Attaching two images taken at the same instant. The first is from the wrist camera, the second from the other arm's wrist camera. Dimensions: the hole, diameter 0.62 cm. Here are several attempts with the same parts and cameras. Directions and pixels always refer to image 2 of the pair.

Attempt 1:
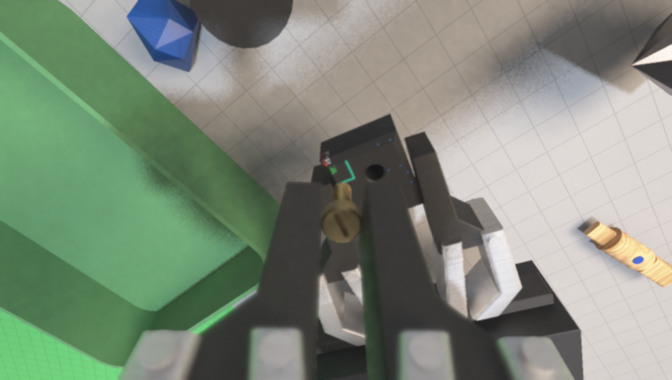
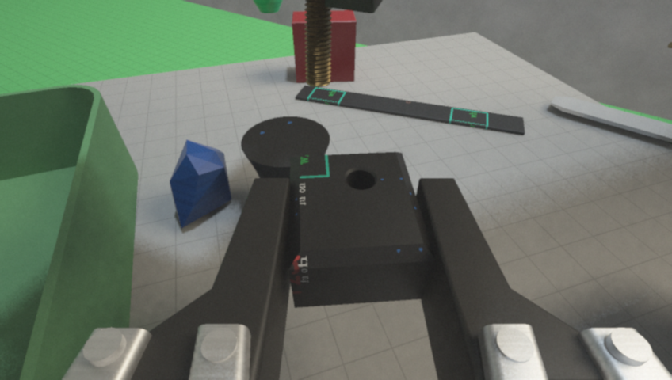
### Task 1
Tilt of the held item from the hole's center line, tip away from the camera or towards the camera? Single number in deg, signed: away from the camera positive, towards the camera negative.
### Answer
-9
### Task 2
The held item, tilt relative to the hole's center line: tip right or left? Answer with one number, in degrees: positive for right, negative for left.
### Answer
-1
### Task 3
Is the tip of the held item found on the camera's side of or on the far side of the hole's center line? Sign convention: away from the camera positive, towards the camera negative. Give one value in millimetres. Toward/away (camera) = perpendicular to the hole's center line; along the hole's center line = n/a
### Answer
8.3
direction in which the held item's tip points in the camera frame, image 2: [-0.03, 0.81, 0.58]

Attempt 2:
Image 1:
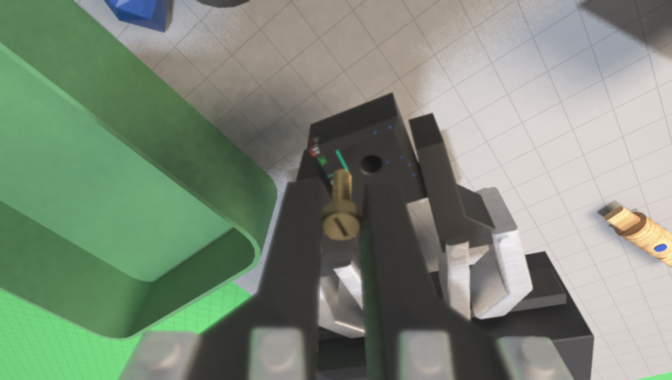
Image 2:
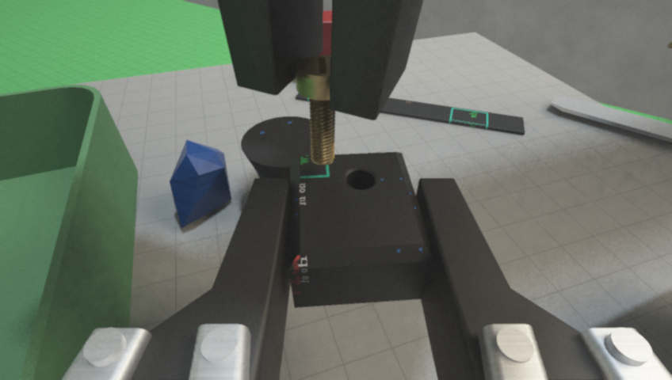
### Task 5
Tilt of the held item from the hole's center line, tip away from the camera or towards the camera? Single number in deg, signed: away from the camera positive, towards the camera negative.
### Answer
-2
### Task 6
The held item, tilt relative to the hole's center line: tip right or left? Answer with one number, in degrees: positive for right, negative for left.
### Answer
-1
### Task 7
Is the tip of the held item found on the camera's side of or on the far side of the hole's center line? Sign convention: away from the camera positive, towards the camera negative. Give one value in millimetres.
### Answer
1.6
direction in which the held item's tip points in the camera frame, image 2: [-0.02, 0.73, 0.68]

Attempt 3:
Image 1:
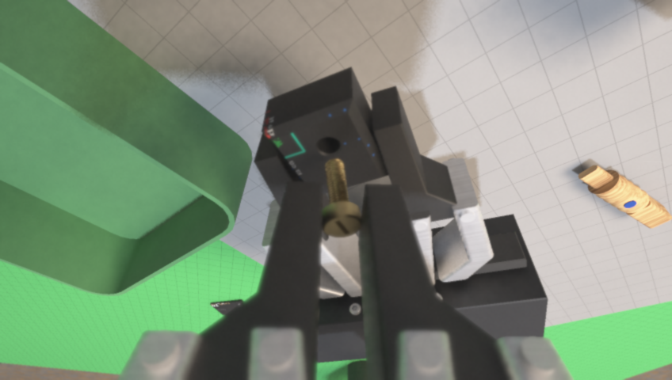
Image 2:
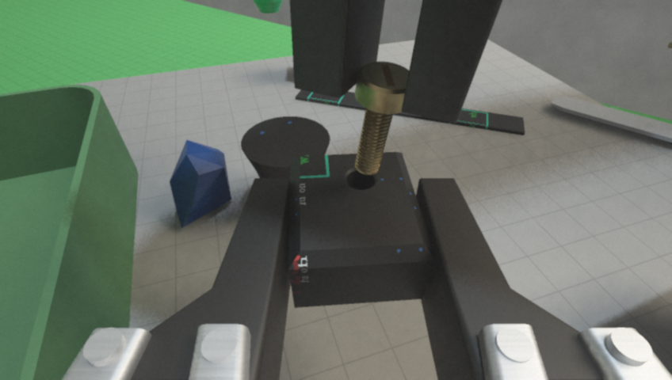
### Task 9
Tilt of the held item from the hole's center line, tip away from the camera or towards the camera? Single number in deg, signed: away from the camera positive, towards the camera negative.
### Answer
2
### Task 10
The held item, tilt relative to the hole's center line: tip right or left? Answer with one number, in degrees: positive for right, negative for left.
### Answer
-6
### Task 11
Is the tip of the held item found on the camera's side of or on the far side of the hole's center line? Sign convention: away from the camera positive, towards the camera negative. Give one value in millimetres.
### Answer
-2.1
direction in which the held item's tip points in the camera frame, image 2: [-0.10, 0.67, 0.73]
